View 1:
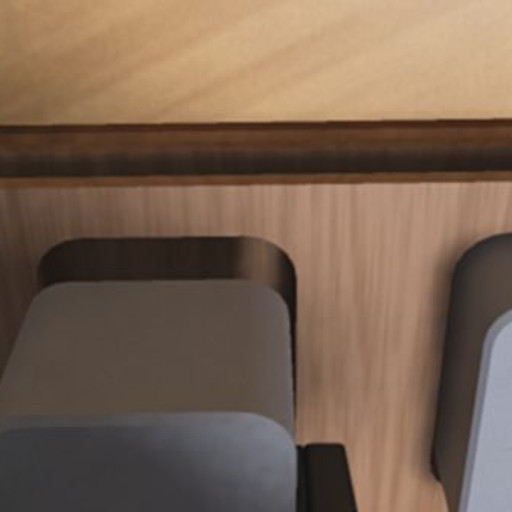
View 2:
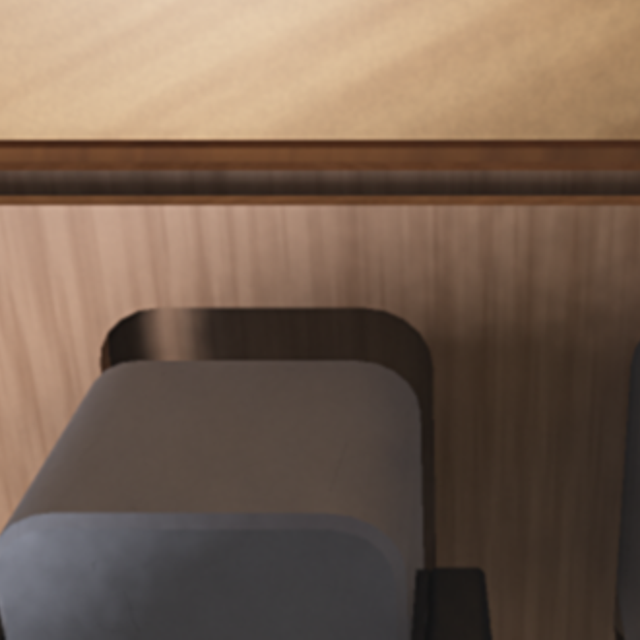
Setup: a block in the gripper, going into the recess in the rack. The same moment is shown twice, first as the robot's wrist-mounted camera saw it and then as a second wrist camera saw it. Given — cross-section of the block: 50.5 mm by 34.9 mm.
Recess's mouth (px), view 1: (175, 379)
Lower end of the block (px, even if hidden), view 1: (168, 416)
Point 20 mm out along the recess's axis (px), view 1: (161, 488)
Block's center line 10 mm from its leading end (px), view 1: (161, 473)
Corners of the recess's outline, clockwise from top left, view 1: (28, 238), (297, 235), (295, 494), (75, 497)
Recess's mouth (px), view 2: (278, 503)
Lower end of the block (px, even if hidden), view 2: (268, 549)
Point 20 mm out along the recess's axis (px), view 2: (243, 635)
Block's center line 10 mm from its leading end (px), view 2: (250, 618)
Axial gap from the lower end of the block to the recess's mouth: 8 mm
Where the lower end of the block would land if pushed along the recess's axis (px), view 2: (280, 503)
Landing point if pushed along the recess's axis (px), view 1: (173, 378)

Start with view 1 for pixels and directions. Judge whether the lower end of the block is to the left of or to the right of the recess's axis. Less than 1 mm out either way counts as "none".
none

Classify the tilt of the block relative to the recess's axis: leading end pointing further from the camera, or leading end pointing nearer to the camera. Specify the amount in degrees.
0°
